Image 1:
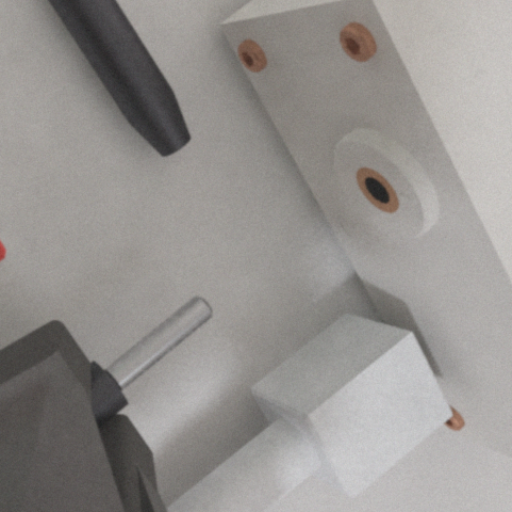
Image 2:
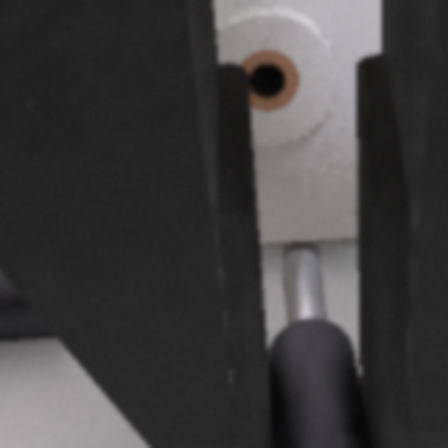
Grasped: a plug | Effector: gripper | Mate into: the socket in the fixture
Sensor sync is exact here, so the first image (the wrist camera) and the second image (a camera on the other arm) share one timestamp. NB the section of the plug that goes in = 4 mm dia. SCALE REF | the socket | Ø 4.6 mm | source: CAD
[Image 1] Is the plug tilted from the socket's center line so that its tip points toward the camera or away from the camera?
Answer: Toward

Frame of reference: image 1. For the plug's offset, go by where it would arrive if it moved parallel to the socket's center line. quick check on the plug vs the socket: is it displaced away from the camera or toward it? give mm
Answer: away from the camera, 11.6 mm

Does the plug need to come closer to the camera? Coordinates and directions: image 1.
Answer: Yes.
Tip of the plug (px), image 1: [206, 304]
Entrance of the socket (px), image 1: [377, 190]
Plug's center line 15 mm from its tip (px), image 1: [126, 369]
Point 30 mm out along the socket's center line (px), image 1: [214, 323]
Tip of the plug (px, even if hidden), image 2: [300, 265]
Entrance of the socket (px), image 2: [267, 80]
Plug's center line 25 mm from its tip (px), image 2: [316, 401]
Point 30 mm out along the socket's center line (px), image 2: [271, 174]
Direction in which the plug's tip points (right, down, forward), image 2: [-0.03, -0.22, 0.97]
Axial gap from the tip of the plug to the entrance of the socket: 25.8 mm
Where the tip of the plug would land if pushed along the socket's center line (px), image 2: [293, 171]
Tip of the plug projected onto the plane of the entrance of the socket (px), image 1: [335, 199]

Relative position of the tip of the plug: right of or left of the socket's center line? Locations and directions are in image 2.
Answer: Right

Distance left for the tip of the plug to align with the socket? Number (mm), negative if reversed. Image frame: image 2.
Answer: 2.4
